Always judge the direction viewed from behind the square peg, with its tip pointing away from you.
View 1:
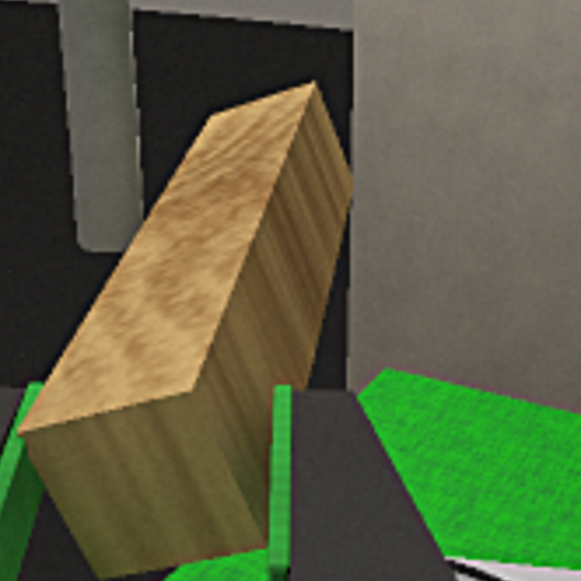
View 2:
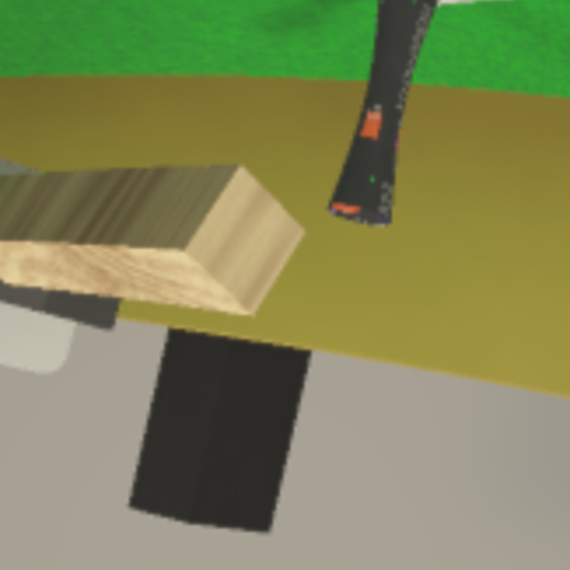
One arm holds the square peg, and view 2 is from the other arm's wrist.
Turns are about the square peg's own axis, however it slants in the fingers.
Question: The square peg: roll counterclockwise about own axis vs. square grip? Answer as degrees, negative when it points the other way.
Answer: 20
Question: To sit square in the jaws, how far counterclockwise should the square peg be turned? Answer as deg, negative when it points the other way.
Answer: -20
